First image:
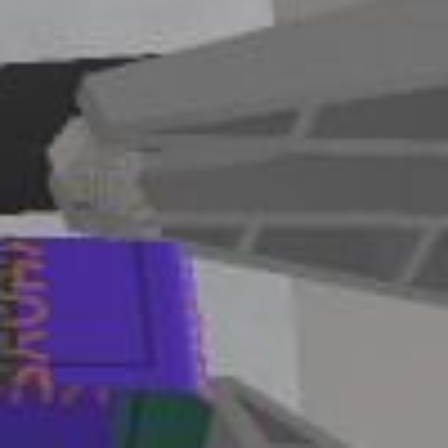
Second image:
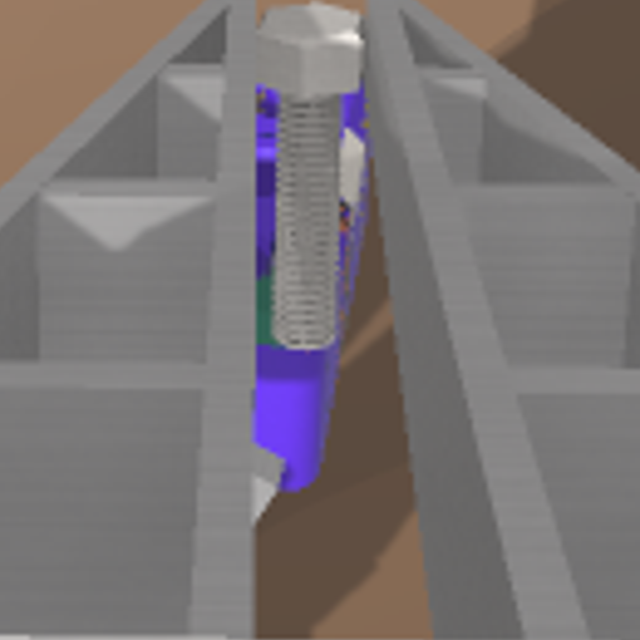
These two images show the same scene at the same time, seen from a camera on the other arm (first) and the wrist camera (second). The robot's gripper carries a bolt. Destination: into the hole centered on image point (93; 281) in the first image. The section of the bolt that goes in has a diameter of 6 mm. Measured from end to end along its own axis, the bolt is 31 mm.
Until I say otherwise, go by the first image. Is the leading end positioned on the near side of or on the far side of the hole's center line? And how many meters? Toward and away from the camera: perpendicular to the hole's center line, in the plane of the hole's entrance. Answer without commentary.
far side, 0.0101 m
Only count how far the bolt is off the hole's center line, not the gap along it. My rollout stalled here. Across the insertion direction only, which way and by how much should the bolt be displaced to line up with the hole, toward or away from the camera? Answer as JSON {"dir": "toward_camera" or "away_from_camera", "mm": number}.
{"dir": "toward_camera", "mm": 10.1}
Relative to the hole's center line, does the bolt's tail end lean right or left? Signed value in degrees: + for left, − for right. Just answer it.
15
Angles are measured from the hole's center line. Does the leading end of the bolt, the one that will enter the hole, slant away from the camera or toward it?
away
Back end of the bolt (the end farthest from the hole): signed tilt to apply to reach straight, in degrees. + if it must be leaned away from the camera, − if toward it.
6°
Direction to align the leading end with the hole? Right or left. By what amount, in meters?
left, 0.0083 m
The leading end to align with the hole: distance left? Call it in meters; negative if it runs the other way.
0.0083
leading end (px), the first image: (179, 333)
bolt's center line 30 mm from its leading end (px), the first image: (90, 145)
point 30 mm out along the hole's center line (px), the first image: (78, 99)
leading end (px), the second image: (305, 335)
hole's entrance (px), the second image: (236, 255)
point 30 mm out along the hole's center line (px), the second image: (242, 4)
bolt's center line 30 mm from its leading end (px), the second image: (311, 29)
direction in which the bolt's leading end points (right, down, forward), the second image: [-0.01, 0.96, 0.29]
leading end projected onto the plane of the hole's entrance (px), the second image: (304, 341)
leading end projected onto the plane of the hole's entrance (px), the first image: (180, 339)
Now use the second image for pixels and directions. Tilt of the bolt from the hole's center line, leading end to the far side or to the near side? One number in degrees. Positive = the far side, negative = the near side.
-16
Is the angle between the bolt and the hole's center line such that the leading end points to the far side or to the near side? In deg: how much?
near side, 16°
